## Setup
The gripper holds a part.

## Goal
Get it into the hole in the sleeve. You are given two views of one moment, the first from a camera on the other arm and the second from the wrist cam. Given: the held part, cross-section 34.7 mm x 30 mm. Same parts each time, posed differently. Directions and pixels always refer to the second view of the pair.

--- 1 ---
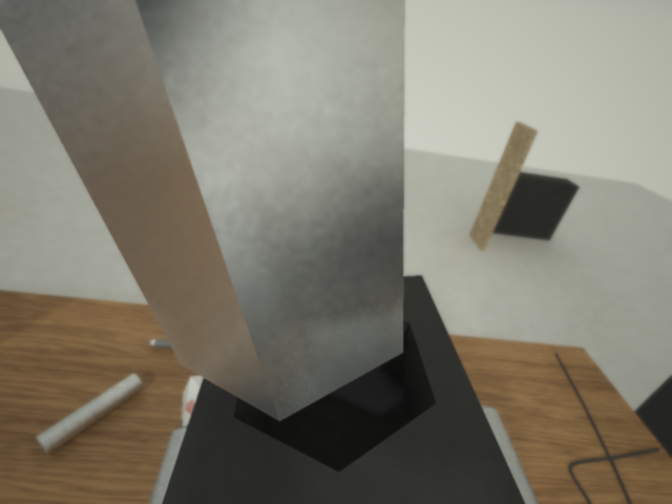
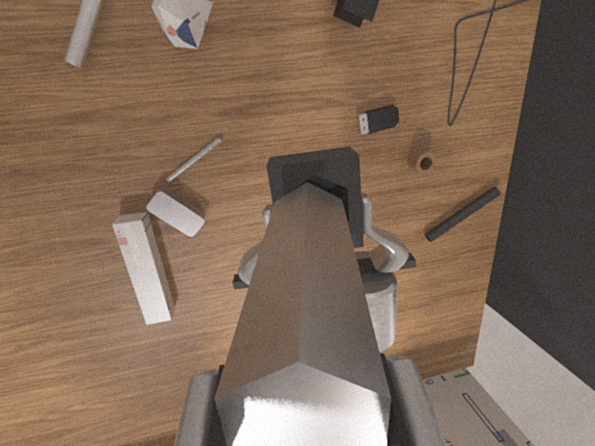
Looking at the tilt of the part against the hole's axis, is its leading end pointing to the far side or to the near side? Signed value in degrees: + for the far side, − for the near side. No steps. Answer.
-2
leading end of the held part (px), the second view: (308, 218)

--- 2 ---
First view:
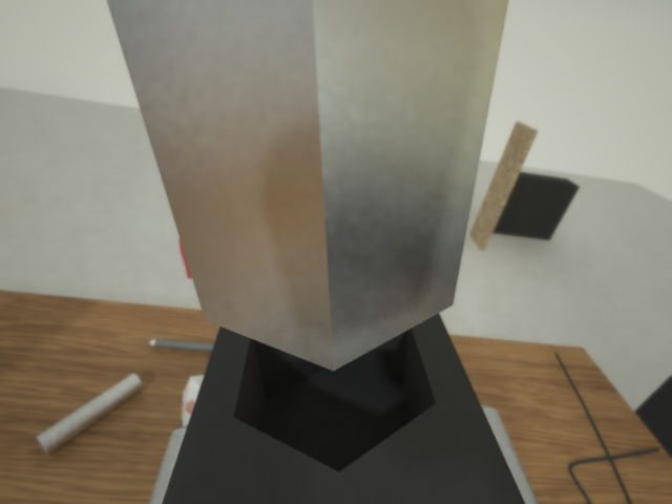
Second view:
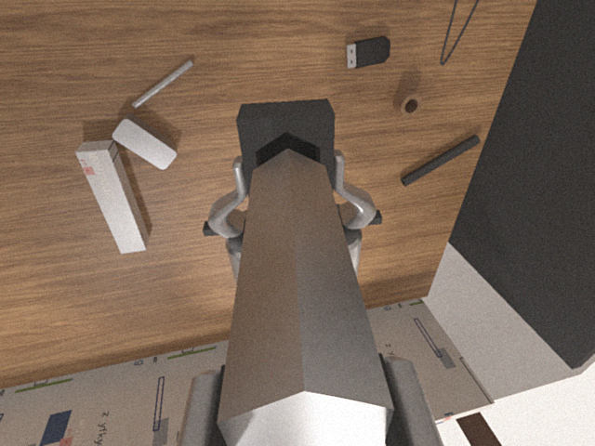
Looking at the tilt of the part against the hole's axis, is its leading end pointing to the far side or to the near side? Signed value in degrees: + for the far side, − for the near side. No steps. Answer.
0
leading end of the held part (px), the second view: (290, 186)
